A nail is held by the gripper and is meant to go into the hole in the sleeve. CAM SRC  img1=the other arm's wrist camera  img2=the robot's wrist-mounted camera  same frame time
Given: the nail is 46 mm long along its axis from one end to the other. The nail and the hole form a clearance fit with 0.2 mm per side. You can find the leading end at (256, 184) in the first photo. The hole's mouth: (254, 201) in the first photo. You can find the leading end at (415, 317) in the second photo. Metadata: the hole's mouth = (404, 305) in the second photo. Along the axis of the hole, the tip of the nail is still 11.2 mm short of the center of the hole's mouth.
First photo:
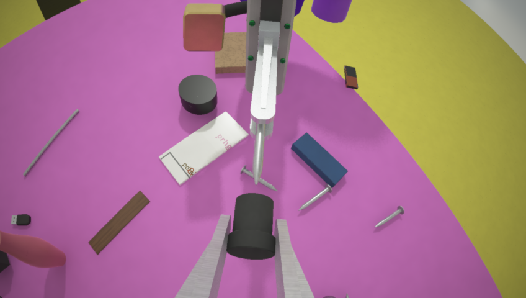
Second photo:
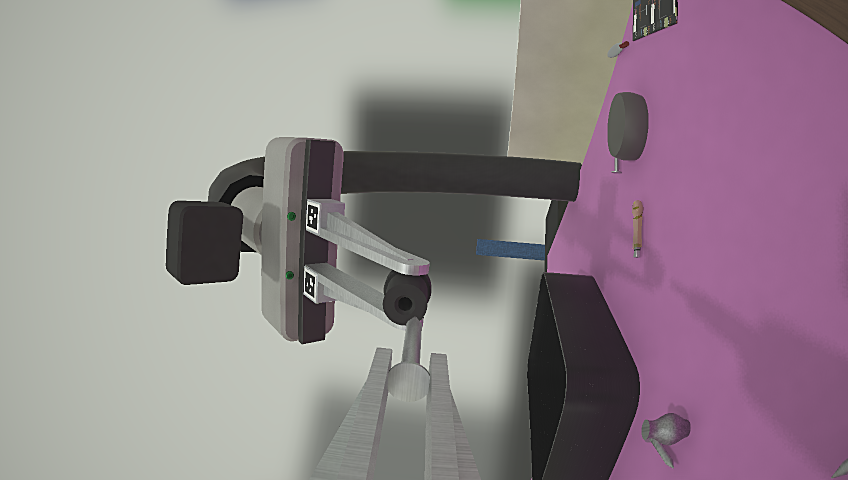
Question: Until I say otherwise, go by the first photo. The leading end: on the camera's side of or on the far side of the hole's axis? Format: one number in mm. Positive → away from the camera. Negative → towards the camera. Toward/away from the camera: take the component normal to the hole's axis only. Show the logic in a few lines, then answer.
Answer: The first photo: leading end at (256, 184), hole at (254, 201)
The second photo: leading end at (415, 317), hole at (404, 305)
Let g be the gap along the axis, d the offset away from the first photo's camera, and s the offset to the right in the first photo
s ≈ 0.1 mm
In the first photo it looks 8.2 mm out along the axis: 0.9 g - 0.43 d = 8.2
In the second photo it looks 4.2 mm across the axis (right is positive): 1.0 d + 0.08 s = 4.2
Solving: g = 11.1 mm, d = 4.2 mm
Answer: 4.2
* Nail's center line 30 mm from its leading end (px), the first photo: (259, 136)
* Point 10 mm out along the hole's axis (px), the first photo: (256, 182)
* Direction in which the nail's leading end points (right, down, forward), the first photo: [-0.05, 0.79, -0.61]
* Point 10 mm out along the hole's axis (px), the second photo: (403, 314)
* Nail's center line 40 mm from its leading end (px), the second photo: (409, 372)
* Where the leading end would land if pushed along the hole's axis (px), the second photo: (416, 306)
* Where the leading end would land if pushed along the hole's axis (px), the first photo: (254, 205)
